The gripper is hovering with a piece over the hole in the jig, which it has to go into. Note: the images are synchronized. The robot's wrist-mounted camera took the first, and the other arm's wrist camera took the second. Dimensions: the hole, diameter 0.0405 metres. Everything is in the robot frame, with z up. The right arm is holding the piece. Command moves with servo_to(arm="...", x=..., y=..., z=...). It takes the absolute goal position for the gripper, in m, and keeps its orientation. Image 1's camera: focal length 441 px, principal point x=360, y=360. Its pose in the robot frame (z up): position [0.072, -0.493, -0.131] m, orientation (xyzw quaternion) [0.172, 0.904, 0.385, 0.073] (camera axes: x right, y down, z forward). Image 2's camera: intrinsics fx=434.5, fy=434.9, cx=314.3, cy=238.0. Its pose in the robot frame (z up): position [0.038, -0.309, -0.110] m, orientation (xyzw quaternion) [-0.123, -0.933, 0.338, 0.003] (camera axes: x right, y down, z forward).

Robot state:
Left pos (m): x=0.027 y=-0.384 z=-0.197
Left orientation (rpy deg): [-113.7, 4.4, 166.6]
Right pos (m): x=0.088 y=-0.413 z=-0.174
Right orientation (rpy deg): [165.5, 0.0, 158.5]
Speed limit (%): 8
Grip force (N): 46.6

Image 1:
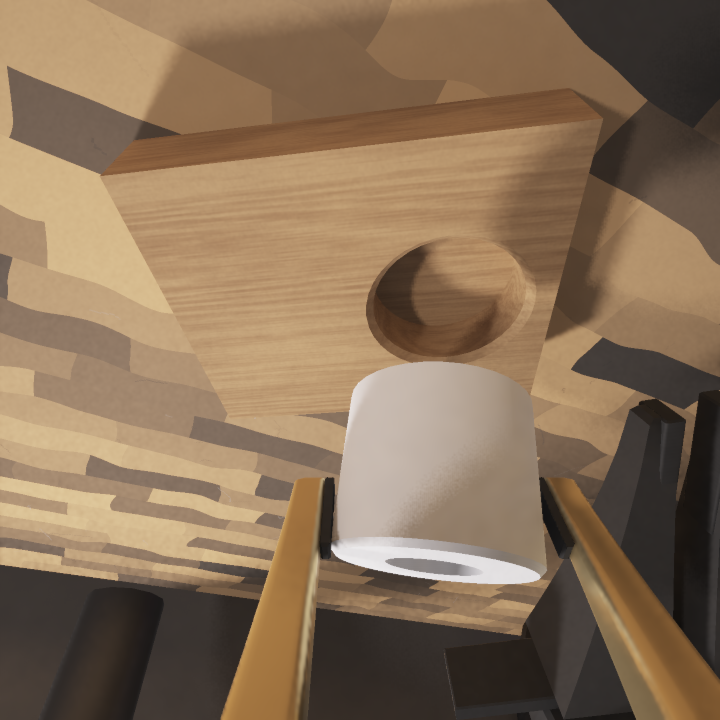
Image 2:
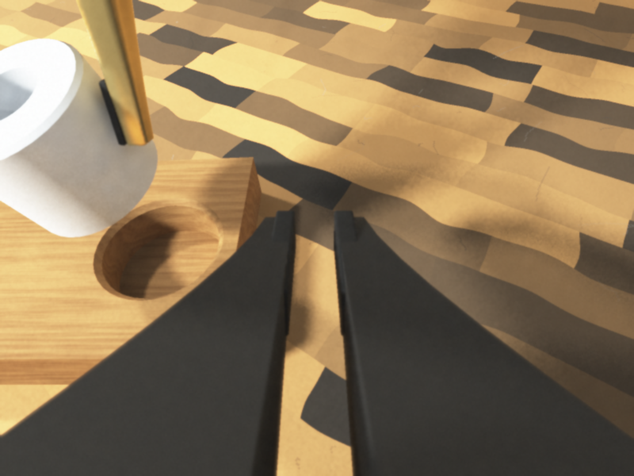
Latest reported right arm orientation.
[165.5, 0.0, 158.5]
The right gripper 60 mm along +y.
servo_to(arm="right", x=0.088, y=-0.353, z=-0.174)
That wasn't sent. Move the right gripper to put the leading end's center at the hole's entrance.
servo_to(arm="right", x=0.081, y=-0.412, z=-0.206)
